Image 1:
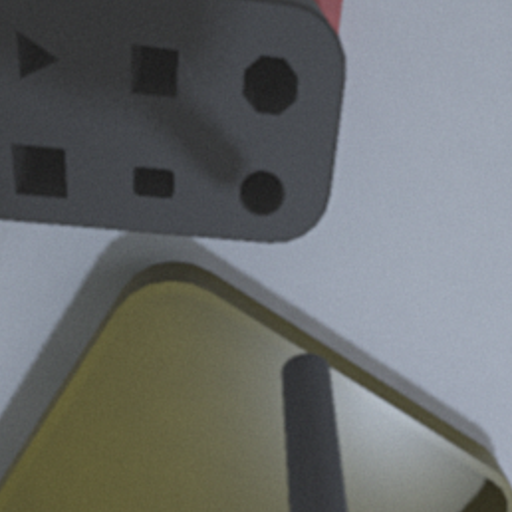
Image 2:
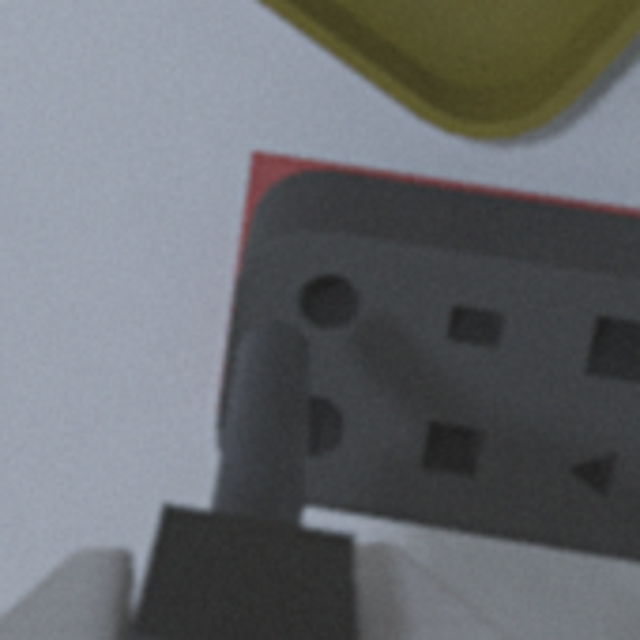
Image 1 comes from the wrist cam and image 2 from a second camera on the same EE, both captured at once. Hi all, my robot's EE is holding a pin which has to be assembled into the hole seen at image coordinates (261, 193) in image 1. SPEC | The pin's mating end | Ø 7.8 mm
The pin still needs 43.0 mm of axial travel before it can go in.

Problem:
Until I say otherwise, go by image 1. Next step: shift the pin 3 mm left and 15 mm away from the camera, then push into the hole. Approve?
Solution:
Not yet. That move goes the wrong way. Tilt the pin's rear end 2.8° right and 8.2° towards the camera, pivoting on its tip. Move the pin 3 mm left and 15 mm towards the camera. Then slide it straight in.
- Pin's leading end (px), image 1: (305, 372)
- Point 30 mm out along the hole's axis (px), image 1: (270, 255)
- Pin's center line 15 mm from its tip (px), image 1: (311, 438)
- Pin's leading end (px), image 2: (275, 356)
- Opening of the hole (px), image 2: (329, 303)
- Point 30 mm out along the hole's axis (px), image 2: (319, 414)
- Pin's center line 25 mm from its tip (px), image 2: (264, 446)
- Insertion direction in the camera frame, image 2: [0.12, -0.30, 0.94]
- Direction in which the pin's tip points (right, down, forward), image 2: [0.09, -0.16, 0.98]
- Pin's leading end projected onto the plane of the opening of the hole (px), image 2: (299, 205)
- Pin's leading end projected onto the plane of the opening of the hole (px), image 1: (286, 263)
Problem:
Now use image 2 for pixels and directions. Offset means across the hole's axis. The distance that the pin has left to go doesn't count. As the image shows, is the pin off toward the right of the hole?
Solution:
No
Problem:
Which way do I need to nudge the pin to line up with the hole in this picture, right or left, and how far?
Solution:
Right, 6 mm
